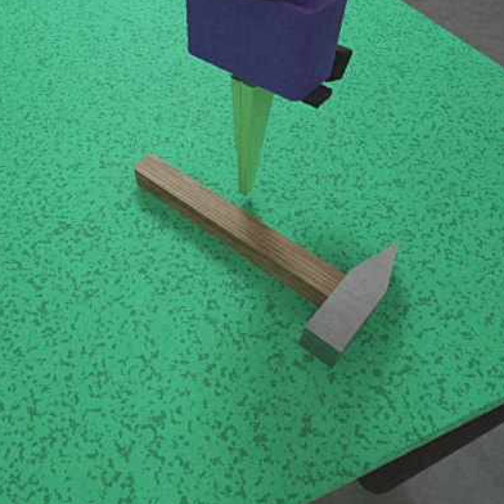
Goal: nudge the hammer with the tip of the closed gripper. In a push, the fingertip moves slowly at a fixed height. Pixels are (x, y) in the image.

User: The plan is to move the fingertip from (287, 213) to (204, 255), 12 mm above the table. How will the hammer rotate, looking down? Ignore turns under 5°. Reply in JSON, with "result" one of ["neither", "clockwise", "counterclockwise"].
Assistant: {"result": "counterclockwise"}
